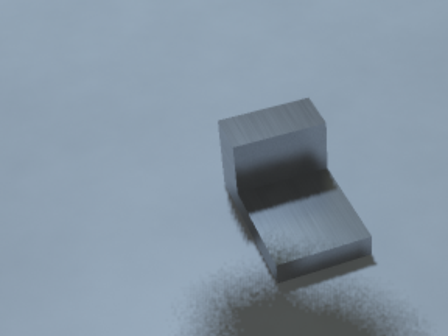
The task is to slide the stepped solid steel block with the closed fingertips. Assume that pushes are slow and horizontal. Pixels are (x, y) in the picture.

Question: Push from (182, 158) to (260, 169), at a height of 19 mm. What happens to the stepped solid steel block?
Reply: It slides, and turns clockwise by about 15° (seen from above).
